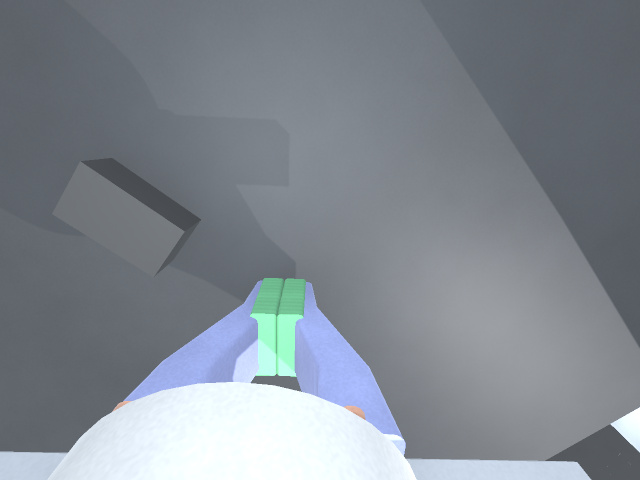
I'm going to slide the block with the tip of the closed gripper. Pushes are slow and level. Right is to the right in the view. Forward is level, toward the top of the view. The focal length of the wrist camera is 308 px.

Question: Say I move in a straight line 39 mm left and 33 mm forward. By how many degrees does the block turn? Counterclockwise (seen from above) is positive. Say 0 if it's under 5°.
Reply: 26
